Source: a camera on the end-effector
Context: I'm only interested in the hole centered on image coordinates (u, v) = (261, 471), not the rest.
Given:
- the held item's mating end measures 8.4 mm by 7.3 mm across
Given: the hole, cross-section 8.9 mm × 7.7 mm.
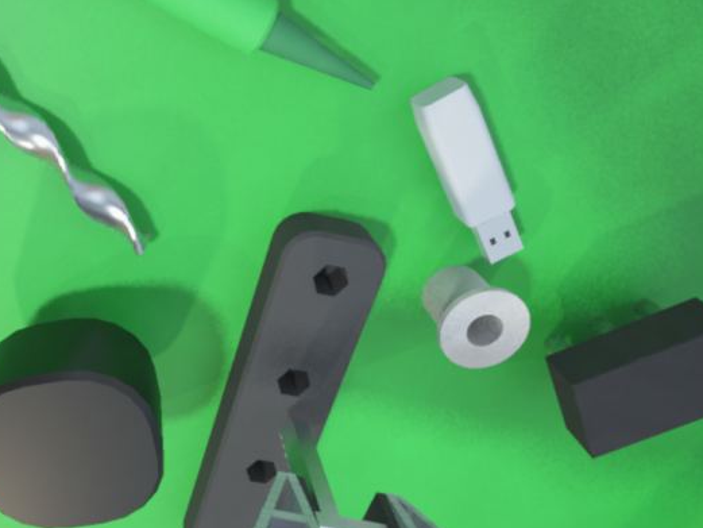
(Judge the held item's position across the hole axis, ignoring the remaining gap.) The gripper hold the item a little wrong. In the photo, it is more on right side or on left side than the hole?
Right side
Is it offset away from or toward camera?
Toward
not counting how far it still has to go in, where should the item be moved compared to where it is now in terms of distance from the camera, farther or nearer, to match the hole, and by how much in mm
farther, 17 mm
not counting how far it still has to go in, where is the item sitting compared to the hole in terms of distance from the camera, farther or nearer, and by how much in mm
nearer, 17 mm
